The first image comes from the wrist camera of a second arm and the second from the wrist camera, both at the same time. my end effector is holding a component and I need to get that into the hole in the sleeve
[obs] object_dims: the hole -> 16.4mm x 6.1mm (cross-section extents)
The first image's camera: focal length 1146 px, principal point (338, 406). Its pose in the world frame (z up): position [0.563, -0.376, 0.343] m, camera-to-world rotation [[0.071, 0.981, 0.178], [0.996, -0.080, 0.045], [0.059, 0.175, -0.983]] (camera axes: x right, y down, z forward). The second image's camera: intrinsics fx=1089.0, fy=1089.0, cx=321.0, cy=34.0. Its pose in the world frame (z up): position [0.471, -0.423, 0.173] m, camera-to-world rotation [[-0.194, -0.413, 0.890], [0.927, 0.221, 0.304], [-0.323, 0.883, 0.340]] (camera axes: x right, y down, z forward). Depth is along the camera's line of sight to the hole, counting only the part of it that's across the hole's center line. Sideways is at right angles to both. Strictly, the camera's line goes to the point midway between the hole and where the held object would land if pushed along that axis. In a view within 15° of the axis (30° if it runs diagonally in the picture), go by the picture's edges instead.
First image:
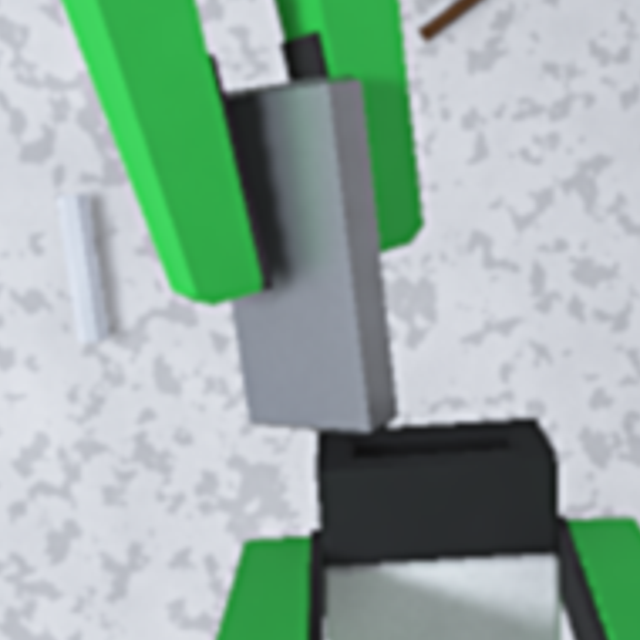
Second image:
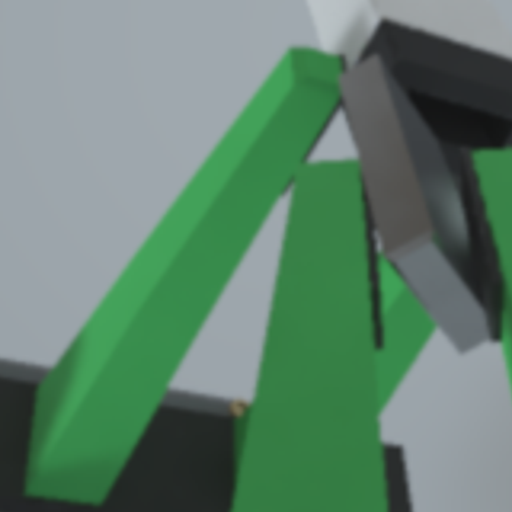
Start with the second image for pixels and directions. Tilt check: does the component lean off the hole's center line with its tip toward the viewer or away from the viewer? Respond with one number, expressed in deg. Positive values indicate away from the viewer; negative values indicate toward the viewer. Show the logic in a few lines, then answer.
If it were straight, the component would be seen about 36° from end-on
It's seen about 34° from end-on
Its back end leans 36 - 34 = 2° toward the viewer, so its tip points away from the viewer
=> 2
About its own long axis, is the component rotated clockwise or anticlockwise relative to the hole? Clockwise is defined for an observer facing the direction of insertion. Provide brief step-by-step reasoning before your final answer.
Across its tip, its midline runs from (374, 115) to (402, 99)
Matched to the hole, that would run from (381, 120) to (395, 94)
So it's rolled about 35° clockwise
=> Clockwise
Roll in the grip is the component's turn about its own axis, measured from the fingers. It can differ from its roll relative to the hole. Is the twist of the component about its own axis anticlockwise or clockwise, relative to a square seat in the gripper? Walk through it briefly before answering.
Across its tip, its midline runs from (374, 115) to (402, 99)
Square in the fingers, that would run from (371, 109) to (404, 105)
So it's rolled about 28° anticlockwise
=> Anticlockwise
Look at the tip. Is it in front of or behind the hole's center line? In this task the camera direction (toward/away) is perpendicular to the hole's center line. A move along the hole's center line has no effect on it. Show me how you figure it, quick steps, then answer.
The second image: tip at (388, 107), hole at (456, 126)
The first image: tip at (323, 424), hole at (431, 443)
Let g be the gap along the axis, d the offset away from the second image's camera, and s the offset to the right in the second image
s ≈ -7.0 mm
In the second image it looks -5.7 mm out along the axis: 0.62 g + 0.78 d + 0.03 s = -5.7
In the first image it looks 2.4 mm out along the axis: 0.95 g - 0.2 d + 0.23 s = 2.4
Solving: g = 2.3 mm, d = -8.9 mm
=> In front
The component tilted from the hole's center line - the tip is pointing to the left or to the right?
Right
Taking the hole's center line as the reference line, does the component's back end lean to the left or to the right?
Left
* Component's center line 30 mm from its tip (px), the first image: (284, 135)
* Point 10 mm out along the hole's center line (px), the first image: (427, 350)
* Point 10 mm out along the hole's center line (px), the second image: (478, 173)
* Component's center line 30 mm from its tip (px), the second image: (438, 265)
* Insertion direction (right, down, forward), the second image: [-0.16, -0.50, 0.85]
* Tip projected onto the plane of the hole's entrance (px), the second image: (384, 96)
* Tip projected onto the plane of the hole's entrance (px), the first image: (324, 445)
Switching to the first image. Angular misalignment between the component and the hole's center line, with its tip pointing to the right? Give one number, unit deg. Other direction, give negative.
3
